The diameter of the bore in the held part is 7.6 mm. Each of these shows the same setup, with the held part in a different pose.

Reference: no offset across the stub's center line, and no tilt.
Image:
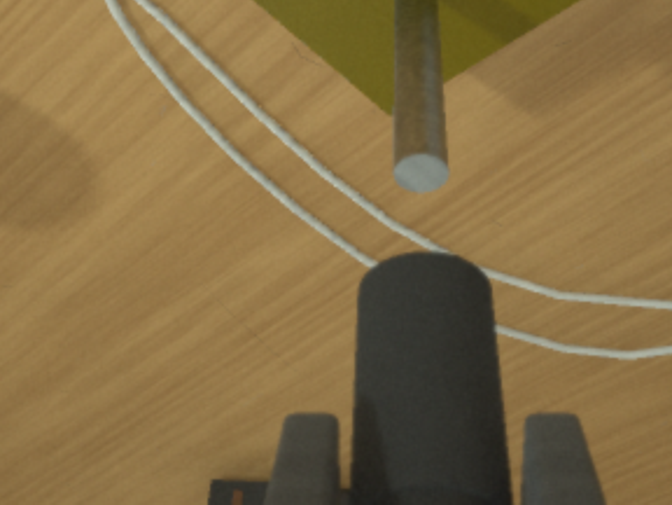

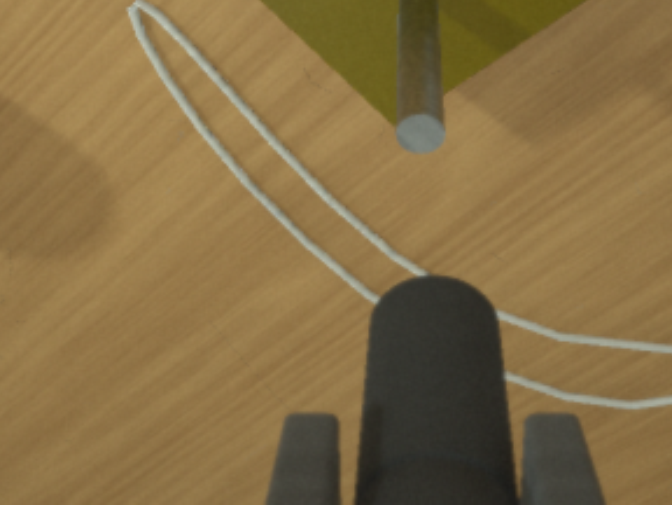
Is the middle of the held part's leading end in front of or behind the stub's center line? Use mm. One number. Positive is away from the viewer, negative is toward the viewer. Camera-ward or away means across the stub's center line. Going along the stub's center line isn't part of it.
+3.6
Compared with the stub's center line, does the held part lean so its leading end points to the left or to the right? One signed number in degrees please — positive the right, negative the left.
+1
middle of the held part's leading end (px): (434, 328)
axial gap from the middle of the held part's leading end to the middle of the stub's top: 29.2 mm

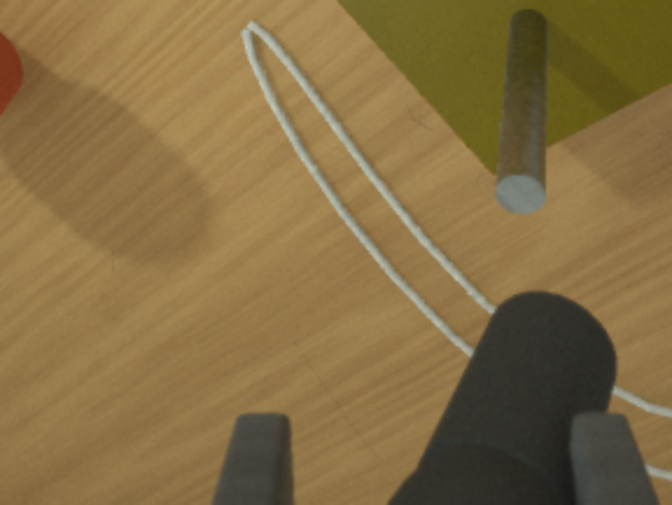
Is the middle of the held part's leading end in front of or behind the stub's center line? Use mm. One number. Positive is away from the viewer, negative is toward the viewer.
-0.5
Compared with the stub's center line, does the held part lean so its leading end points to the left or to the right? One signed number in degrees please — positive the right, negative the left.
+13
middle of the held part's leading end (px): (551, 350)
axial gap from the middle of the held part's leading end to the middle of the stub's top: 25.5 mm

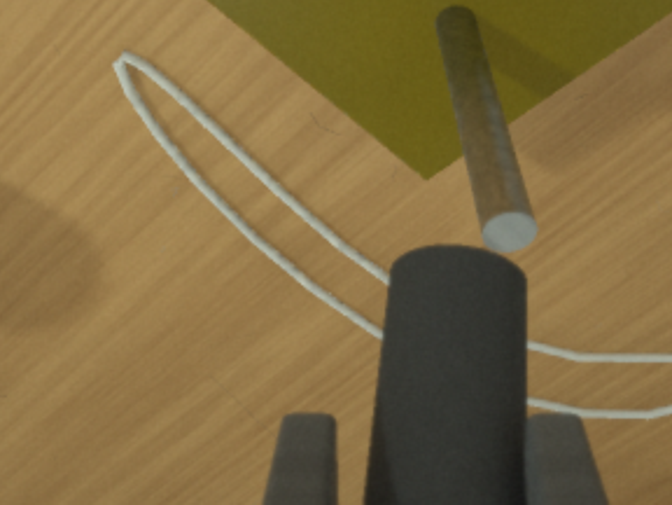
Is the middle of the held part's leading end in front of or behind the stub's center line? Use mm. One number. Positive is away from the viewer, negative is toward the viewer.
-9.1
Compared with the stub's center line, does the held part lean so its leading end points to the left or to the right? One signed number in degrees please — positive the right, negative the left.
+14
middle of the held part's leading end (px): (458, 276)
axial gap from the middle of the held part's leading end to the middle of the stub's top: 12.1 mm

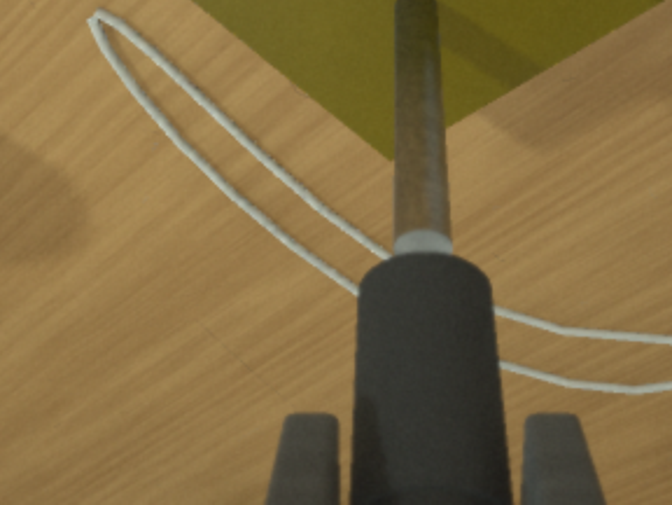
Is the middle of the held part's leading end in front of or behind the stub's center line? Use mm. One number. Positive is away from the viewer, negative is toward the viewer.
-2.0
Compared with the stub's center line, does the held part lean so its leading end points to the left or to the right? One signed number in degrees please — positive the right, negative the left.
0
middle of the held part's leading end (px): (424, 291)
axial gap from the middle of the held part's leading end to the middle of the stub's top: 7.0 mm

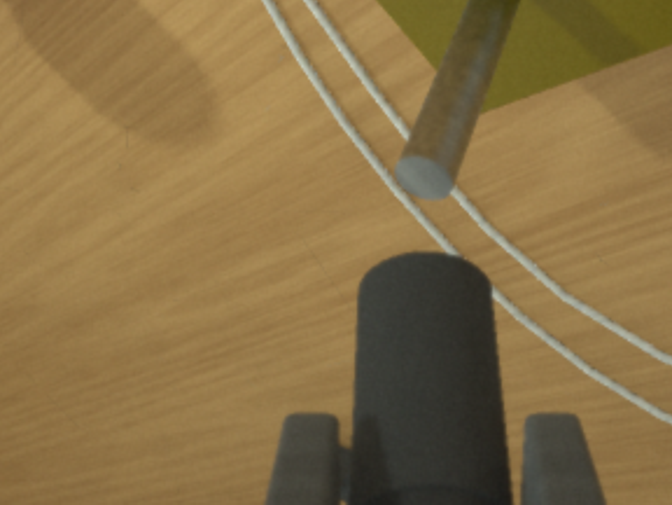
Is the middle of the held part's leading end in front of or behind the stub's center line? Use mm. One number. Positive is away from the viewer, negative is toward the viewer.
+6.5
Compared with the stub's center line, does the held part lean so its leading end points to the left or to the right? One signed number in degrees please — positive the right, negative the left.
-18
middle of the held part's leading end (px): (424, 291)
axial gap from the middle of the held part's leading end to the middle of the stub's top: 9.0 mm

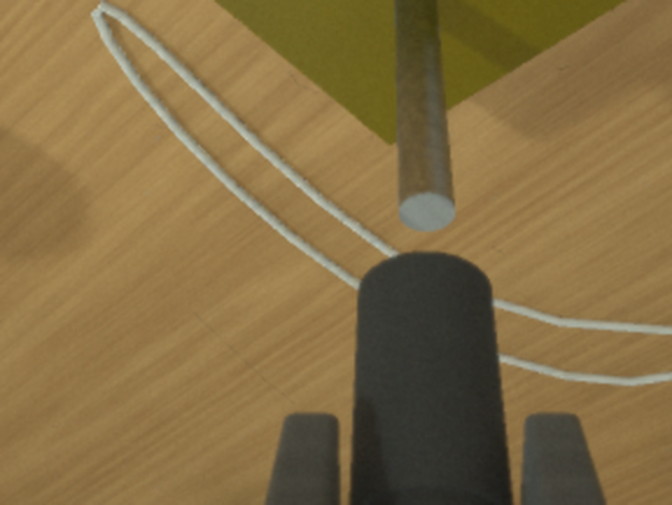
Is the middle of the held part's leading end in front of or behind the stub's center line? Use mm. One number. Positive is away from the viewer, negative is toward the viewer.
-1.4
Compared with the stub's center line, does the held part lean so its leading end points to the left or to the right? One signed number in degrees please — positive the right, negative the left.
+1
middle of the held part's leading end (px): (424, 291)
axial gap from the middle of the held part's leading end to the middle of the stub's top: 11.9 mm
